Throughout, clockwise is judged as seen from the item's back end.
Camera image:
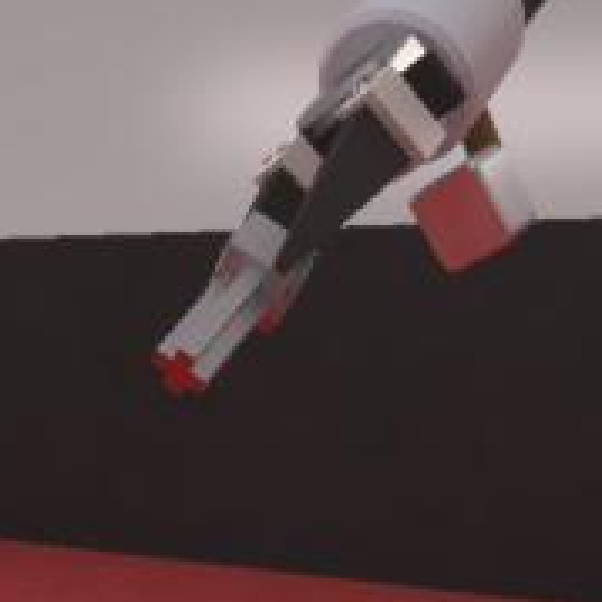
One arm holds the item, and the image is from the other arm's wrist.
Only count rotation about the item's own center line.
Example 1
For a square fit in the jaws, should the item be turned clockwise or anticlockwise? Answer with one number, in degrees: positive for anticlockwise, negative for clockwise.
23
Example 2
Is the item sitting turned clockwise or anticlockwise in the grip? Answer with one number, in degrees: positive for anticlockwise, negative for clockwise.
-23
